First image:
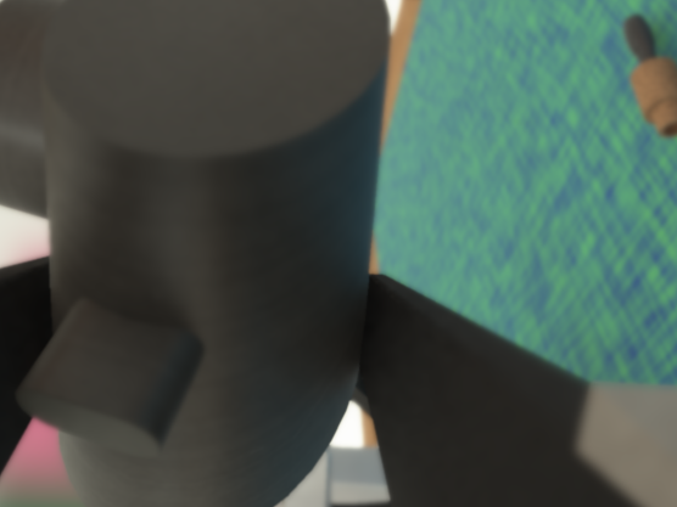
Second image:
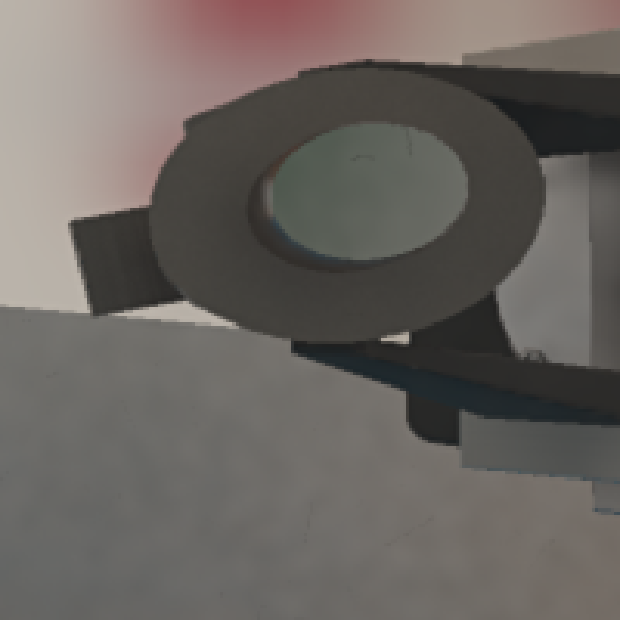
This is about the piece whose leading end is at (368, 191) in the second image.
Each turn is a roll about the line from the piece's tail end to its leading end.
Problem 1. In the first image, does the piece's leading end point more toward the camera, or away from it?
away
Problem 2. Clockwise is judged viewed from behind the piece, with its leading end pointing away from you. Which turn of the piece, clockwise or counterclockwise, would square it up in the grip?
counterclockwise
